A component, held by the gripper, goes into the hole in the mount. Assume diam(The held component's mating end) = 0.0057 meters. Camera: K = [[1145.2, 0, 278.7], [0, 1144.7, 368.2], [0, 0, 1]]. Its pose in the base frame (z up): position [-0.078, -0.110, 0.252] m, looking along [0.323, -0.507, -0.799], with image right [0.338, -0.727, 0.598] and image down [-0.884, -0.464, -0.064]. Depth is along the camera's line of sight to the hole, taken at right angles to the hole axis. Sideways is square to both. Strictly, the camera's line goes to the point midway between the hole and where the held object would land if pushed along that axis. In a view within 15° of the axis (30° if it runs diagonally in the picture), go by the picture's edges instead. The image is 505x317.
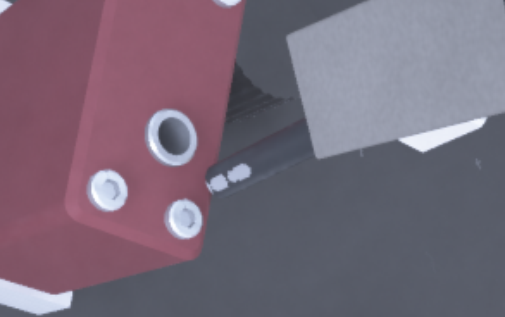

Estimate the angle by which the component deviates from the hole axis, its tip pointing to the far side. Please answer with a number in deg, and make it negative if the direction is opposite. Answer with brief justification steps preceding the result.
Tip at [219, 181]
20 mm back along its center line: [302, 140]
If it were straight, that would be at [296, 154]
The difference has a component of 11.3 px to the far side
At about 5.24 px/mm, that's 11.3 / 5.24 = 2.2 mm
Its tail end leans asin(2.2 / 20) = 6° that way, so its tip points to the near side
Final answer: -6

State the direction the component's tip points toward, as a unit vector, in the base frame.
[-0.13, 0.01, -0.99]

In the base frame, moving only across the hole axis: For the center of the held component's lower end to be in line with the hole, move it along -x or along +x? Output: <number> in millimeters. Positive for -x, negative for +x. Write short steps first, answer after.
Move toward the bottom of the picture ≈ -9.0 mm, along [-0.63, -0.78, 0.00]
Move to the far side ≈ -4.6 mm, along [0.78, -0.63, 0.00]
x: -9.0 × -0.63 + -4.6 × 0.78 = 2.1 mm
Final answer: -2.1

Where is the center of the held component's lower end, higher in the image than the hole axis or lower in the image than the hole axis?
lower

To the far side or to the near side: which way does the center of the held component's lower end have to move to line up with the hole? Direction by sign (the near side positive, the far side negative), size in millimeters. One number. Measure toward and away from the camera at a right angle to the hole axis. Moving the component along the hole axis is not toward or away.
4.6

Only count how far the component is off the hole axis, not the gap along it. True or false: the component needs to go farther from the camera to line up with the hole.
False

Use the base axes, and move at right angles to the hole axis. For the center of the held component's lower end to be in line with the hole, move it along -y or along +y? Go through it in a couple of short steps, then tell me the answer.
Move toward the bottom of the picture ≈ -9.0 mm, along [-0.63, -0.78, 0.00]
Move to the far side ≈ -4.6 mm, along [0.78, -0.63, 0.00]
y: -9.0 × -0.78 + -4.6 × -0.63 = 9.9 mm
Final answer: +y

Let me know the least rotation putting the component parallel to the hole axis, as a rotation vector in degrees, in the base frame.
[0, -8, 0]

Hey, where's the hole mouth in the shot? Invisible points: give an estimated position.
[174, 136]

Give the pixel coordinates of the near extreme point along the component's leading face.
[207, 186]

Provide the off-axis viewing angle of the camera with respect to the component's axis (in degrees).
42

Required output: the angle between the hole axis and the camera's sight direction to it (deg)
35

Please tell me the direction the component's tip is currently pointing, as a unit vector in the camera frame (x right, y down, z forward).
[-0.64, 0.18, 0.75]

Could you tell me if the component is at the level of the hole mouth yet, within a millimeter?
yes

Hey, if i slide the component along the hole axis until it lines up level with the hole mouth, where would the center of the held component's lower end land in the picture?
[217, 181]
